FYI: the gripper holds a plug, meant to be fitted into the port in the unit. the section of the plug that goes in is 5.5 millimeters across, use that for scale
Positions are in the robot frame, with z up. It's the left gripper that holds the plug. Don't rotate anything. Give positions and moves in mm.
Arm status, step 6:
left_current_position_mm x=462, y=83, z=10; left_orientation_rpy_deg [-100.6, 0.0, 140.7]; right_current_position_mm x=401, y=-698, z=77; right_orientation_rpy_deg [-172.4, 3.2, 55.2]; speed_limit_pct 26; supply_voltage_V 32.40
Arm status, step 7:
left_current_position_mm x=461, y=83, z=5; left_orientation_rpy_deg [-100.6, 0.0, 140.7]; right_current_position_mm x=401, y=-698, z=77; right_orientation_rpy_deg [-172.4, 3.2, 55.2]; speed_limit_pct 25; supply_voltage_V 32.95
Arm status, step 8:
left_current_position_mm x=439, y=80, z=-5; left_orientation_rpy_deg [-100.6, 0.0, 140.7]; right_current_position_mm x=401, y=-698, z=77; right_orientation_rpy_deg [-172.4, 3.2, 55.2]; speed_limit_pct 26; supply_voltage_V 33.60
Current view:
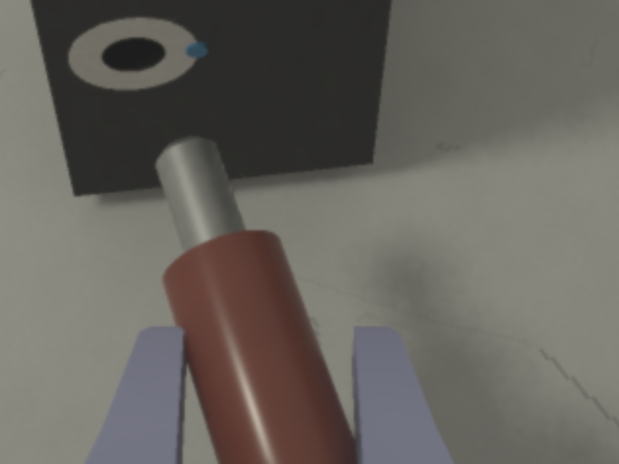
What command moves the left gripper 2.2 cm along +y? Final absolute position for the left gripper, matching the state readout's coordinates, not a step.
x=439, y=102, z=-5
